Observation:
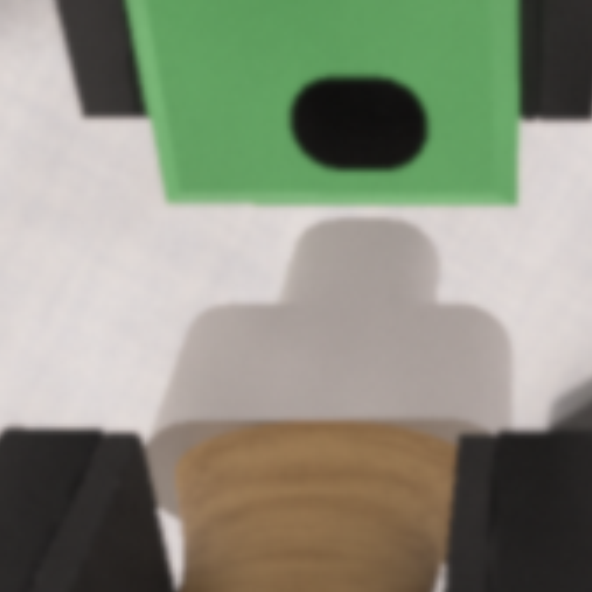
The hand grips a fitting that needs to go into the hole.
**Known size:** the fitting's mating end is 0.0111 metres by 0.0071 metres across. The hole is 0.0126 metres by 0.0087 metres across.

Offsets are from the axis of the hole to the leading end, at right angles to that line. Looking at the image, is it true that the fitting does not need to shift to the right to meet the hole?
Yes
